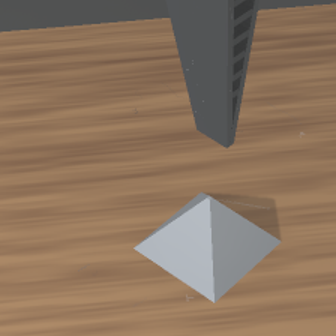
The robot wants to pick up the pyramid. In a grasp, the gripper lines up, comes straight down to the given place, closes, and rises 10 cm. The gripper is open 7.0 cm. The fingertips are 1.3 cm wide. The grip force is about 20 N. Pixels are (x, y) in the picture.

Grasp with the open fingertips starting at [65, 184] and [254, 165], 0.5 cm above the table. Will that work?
No.
